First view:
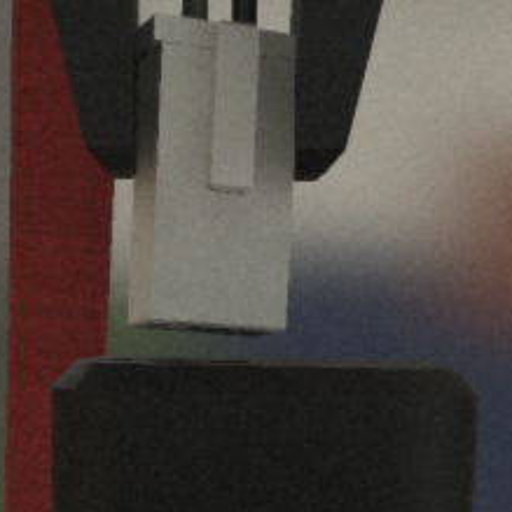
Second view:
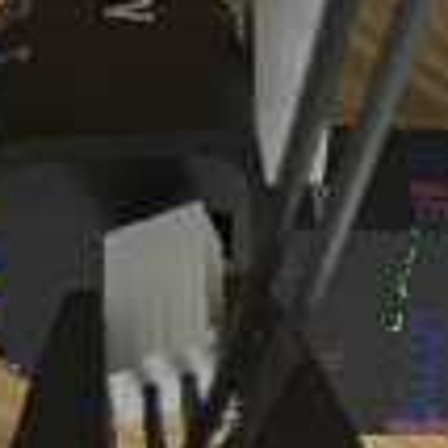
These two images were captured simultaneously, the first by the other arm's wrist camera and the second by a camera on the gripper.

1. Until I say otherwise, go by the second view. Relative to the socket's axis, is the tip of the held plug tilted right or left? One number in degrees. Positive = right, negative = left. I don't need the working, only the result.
1.7

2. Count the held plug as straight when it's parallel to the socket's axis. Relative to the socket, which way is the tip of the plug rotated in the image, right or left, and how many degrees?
Right, 1.7 degrees

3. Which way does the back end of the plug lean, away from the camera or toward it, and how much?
Away from the camera, 4.6 degrees.

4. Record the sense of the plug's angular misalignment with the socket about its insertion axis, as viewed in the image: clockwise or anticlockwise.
anticlockwise

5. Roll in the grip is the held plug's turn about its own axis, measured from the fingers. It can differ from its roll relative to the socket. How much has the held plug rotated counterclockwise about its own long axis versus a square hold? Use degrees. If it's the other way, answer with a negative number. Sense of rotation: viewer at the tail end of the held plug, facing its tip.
18.6

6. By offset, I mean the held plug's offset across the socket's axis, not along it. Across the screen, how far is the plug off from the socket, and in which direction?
2.1 mm to the left

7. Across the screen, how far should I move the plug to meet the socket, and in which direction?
2.1 mm to the right

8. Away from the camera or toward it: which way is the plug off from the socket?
toward

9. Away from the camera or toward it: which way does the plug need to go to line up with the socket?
away
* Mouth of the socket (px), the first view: [179, 360]
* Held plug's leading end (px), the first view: [205, 330]
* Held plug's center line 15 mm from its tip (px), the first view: [214, 143]
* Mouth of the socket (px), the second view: [182, 238]
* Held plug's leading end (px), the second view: [163, 237]
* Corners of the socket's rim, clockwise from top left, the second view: [130, 216], [232, 210], [233, 260], [133, 266]
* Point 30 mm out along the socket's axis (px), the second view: [200, 411]
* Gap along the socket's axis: 0.26 cm
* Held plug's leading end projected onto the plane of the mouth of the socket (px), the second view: [162, 224]
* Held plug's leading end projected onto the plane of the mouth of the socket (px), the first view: [205, 362]

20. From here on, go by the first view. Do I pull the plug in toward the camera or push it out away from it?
Push it out away from the camera, 2.3 mm.

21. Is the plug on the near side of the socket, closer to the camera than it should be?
Yes
